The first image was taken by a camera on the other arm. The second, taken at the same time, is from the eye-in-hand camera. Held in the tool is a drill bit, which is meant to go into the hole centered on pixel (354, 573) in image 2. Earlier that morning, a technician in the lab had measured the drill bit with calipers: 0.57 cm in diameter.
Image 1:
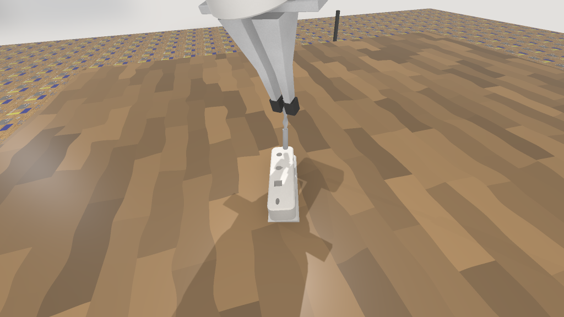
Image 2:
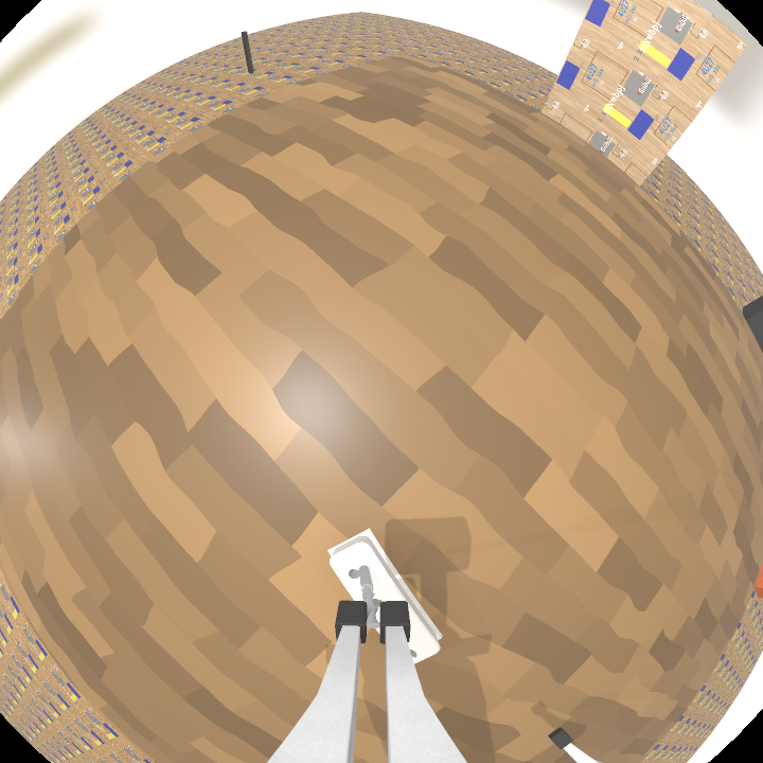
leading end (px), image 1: x=285, y=148
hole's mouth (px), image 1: x=279, y=154
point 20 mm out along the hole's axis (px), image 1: x=277, y=140
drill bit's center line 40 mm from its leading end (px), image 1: x=285, y=118
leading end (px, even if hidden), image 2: x=363, y=569
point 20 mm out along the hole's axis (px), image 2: x=351, y=587
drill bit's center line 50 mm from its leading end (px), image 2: x=371, y=611
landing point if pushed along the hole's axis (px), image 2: x=364, y=565
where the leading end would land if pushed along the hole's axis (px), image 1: x=285, y=152
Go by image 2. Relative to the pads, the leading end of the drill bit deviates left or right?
left
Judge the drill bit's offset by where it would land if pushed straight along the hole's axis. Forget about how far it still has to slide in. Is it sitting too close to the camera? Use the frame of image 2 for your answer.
Yes
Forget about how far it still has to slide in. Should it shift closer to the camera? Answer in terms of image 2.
No
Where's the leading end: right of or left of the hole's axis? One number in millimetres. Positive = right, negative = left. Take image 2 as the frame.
4.7
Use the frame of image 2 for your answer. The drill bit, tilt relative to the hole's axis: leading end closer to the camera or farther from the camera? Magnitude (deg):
farther, 1°
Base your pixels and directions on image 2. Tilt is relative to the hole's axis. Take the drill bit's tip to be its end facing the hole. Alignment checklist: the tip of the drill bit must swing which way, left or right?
right
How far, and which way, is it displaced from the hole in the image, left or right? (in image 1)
7.9 mm right
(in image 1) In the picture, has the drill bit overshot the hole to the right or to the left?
It has overshot to the right.
